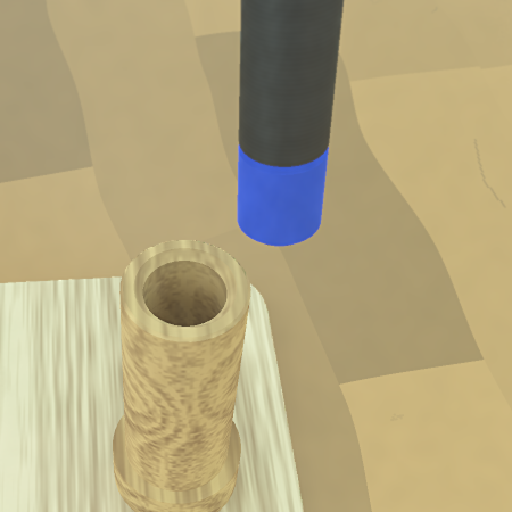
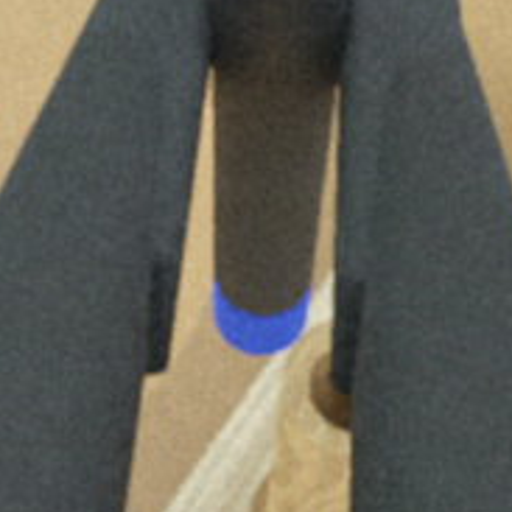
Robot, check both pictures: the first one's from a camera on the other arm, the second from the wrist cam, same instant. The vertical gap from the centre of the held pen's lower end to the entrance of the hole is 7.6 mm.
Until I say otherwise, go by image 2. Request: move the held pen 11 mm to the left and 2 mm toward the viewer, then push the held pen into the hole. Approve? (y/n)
No. That move goes the wrong way. Tilt the held pen's top 7° away from the viewer, pivoting on its lower end. Move the held pen 11 mm to the right and 2 mm toward the viewer. Then slide it straight in.
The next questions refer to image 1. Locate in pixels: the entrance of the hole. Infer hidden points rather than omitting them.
(185, 286)
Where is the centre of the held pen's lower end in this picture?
(278, 224)
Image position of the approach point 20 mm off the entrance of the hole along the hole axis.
(191, 165)
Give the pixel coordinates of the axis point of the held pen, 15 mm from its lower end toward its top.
(285, 115)
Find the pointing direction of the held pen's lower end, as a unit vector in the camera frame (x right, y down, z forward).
[0.08, 0.67, 0.73]
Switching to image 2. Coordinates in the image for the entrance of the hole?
(358, 383)
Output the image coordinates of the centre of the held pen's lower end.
(260, 313)
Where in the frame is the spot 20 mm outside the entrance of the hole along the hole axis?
(377, 289)
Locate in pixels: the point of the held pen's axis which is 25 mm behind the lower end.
(266, 213)
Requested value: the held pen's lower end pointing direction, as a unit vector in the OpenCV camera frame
[0.02, 0.51, 0.86]
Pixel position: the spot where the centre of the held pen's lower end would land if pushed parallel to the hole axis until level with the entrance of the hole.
(257, 347)
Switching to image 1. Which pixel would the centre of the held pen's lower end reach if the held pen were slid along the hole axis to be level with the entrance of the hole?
(271, 266)
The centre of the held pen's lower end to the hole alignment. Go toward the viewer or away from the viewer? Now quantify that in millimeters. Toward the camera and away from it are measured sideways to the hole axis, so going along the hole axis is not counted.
5 mm toward
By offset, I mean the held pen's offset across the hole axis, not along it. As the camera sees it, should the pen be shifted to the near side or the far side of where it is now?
the near side
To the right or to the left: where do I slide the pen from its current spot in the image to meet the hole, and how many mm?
To the left, 10 mm
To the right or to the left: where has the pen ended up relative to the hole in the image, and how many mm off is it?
To the right, 10 mm
